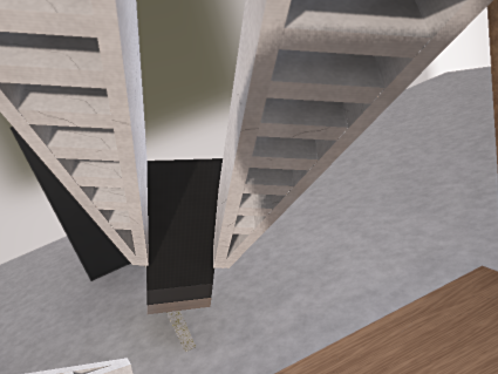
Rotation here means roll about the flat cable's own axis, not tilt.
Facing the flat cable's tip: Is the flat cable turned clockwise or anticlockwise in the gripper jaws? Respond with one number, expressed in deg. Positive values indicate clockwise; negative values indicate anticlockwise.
13
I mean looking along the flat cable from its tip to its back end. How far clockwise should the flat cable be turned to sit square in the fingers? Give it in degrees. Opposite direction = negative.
-13
